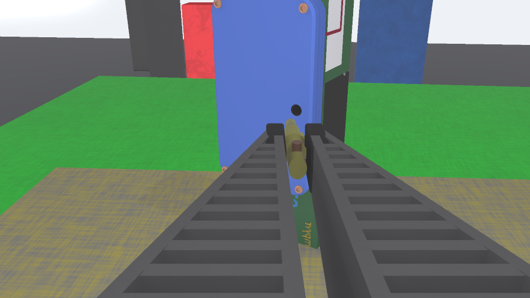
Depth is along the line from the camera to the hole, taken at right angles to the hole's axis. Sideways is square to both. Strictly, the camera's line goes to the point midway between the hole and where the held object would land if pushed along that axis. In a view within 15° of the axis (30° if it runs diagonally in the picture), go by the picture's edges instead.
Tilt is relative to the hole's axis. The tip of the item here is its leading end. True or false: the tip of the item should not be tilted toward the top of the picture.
True
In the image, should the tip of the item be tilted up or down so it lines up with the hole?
down
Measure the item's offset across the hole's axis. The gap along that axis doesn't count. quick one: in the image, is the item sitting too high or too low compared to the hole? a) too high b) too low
b
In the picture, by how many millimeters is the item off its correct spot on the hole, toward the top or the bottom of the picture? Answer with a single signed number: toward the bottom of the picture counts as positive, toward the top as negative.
+4.1 mm
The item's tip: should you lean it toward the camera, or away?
toward
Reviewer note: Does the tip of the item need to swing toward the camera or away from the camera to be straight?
The tip needs to swing 26° toward the camera.
